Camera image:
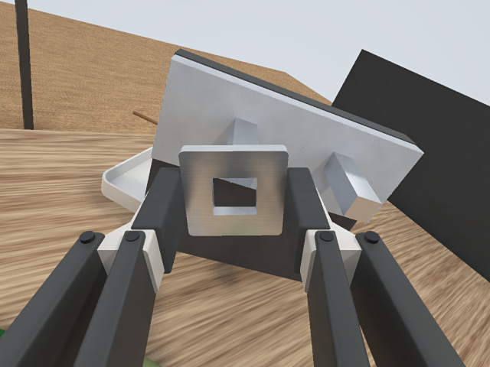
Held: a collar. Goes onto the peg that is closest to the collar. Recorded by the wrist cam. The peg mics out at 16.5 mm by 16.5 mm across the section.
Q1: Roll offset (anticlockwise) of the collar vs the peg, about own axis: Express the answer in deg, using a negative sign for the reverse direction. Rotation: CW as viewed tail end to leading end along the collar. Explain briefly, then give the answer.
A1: Across its leading end, its midline runs from (186, 189) to (283, 189)
Matched to the peg, that would run from (187, 175) to (279, 202)
So it's rolled about 20° anticlockwise
=> 20
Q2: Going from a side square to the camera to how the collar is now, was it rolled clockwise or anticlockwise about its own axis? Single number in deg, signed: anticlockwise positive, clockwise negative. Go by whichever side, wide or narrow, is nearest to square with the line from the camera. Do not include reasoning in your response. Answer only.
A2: 3
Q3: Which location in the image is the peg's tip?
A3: (241, 172)
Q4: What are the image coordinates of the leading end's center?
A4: (234, 189)
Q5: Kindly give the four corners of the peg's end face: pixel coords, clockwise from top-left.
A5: (231, 155), (260, 164), (249, 187), (222, 179)
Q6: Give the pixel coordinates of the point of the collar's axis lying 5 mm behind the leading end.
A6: (234, 194)
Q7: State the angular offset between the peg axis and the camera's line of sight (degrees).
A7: 31 deg
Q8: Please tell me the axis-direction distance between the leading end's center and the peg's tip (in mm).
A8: 16.9 mm
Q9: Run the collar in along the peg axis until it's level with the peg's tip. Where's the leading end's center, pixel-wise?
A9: (235, 172)
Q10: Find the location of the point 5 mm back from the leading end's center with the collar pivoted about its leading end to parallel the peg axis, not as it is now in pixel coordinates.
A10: (234, 195)
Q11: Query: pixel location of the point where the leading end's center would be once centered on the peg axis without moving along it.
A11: (240, 189)
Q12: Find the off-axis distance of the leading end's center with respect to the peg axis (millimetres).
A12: 3.0 mm
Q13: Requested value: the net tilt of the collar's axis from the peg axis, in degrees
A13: 3 deg
